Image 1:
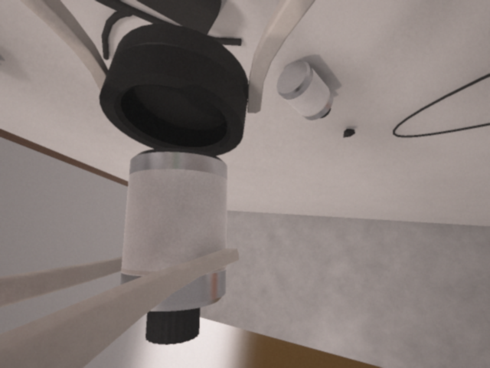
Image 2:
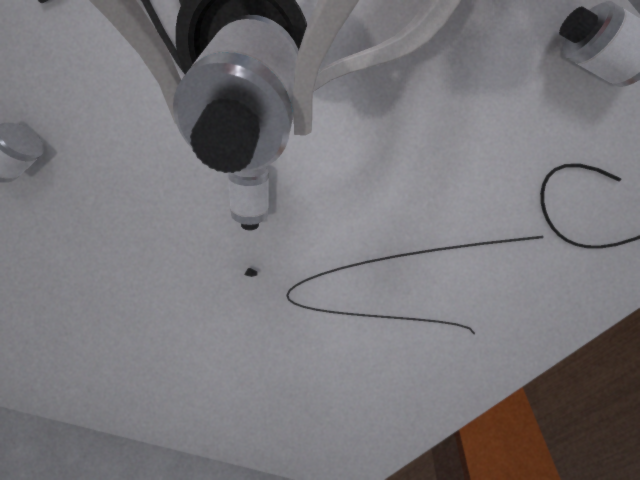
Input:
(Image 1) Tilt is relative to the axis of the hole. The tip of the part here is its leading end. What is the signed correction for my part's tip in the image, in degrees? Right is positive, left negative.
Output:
9°
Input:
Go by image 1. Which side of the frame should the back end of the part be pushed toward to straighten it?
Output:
Left
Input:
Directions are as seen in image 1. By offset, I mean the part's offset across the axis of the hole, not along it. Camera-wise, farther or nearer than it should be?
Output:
Nearer
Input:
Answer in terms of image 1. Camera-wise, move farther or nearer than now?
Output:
Farther
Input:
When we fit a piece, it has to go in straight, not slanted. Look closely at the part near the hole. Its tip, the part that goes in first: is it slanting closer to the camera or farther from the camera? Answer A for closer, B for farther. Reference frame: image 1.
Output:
A
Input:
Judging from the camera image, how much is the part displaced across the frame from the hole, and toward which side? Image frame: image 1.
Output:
5.6 mm toward the right
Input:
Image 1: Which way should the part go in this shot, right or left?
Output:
It should go left.
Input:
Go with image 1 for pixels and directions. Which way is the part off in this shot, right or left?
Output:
It's off to the right.
